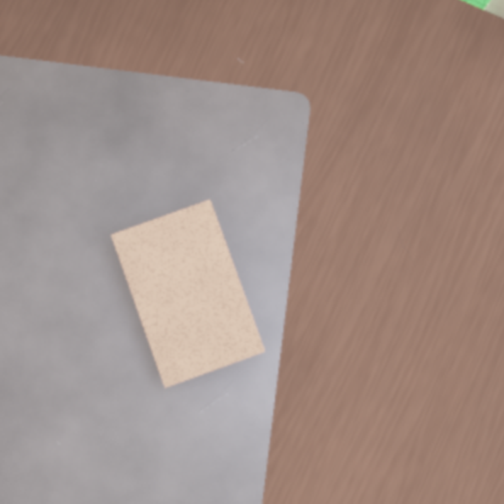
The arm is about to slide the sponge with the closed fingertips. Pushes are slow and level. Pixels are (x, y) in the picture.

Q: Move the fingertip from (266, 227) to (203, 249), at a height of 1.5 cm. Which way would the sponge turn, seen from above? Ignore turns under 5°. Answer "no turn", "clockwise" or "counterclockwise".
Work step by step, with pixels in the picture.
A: In the picture, it goes mostly left.
The center of mass is at (189, 294).
The push's line passes above the center of mass.
Pushing left, above the center of mass, turns it counterclockwise.
Answer: counterclockwise
